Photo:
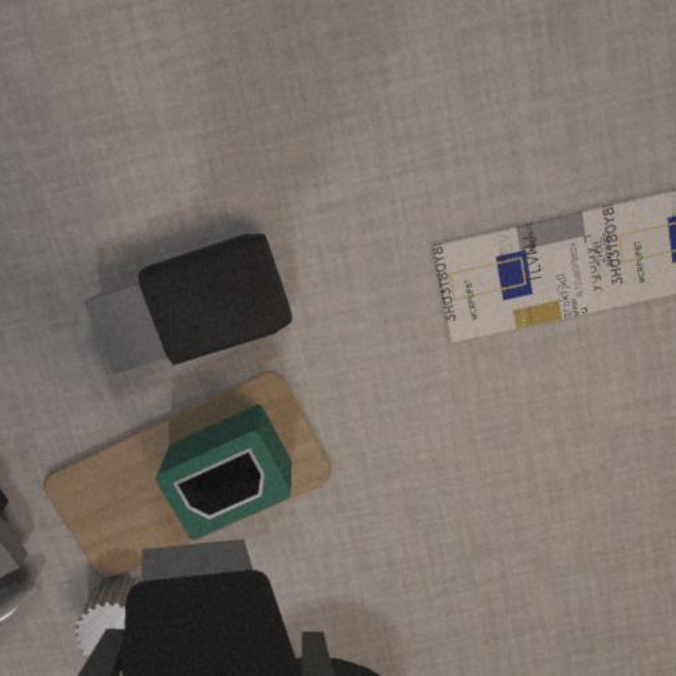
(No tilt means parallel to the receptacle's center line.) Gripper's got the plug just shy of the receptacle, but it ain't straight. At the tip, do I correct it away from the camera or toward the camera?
Toward

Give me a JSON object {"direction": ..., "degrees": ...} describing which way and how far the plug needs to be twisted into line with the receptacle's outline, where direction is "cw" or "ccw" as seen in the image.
{"direction": "ccw", "degrees": 26.5}

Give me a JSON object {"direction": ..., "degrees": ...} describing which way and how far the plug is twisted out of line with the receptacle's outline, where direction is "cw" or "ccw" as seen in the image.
{"direction": "cw", "degrees": 26.5}

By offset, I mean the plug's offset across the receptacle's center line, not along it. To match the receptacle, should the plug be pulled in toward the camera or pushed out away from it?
Pushed out

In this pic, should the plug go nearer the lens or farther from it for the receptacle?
Farther

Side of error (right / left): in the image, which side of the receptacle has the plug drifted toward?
Left

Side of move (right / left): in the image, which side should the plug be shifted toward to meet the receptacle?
Right

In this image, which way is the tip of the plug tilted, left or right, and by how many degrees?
Left, 10.4 degrees

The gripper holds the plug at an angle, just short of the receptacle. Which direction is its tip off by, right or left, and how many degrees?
Left, 10.4 degrees

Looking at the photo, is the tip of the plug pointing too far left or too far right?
It's pointing too far left.
